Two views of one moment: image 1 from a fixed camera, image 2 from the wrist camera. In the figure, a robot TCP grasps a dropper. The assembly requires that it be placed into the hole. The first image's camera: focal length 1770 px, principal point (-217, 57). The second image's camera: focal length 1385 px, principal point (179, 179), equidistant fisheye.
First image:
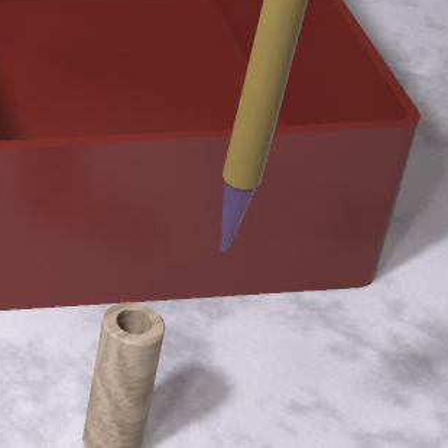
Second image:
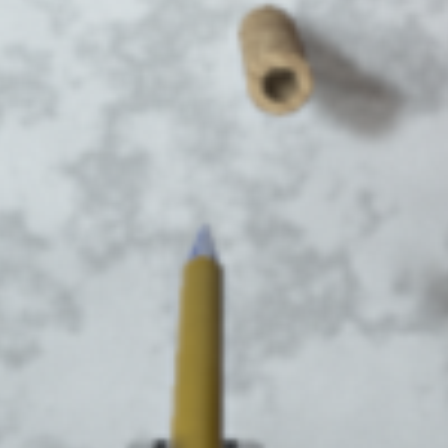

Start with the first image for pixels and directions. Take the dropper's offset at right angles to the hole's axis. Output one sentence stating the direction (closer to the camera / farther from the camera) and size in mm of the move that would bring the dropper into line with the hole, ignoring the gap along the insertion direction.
Move it 13.3 mm farther from the camera.
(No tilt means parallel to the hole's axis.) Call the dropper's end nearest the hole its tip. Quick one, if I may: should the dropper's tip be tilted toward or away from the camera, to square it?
Toward
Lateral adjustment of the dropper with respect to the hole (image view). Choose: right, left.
Left
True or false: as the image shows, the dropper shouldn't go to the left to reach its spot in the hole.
False
